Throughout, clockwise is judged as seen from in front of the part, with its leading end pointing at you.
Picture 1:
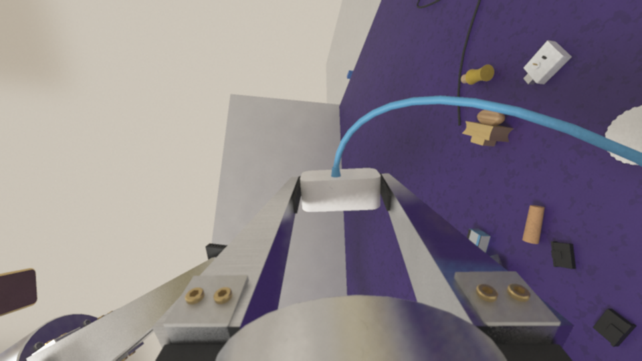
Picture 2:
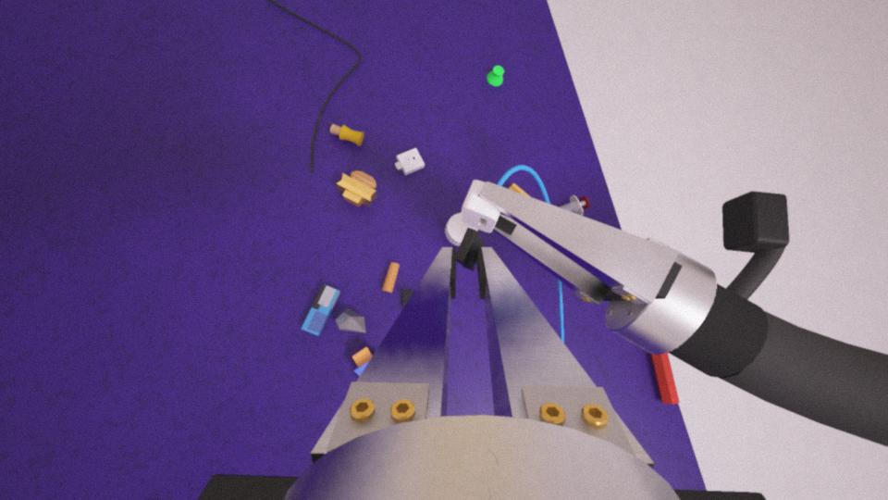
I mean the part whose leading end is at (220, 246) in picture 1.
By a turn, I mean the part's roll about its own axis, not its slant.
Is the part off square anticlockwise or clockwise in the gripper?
Clockwise

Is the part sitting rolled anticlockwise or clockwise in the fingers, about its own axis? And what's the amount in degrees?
14° clockwise
